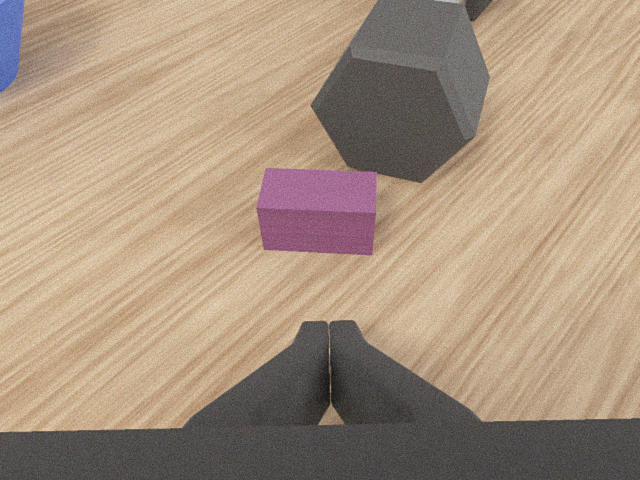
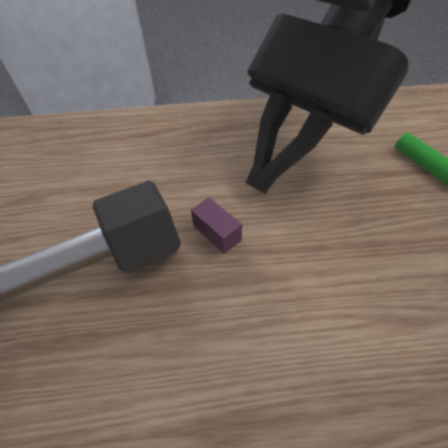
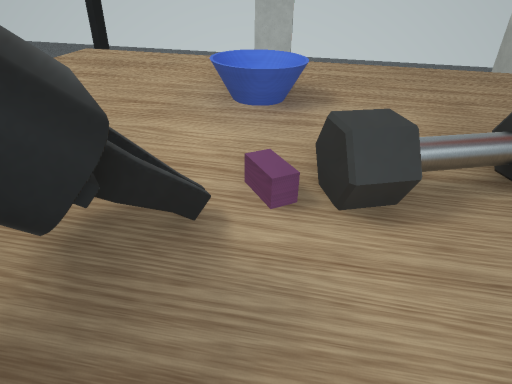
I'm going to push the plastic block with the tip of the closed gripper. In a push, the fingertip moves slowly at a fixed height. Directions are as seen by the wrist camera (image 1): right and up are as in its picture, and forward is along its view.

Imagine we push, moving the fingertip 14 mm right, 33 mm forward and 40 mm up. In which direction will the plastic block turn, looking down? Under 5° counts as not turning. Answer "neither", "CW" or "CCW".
CCW

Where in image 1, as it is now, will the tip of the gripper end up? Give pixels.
[365, 221]

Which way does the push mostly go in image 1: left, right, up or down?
up
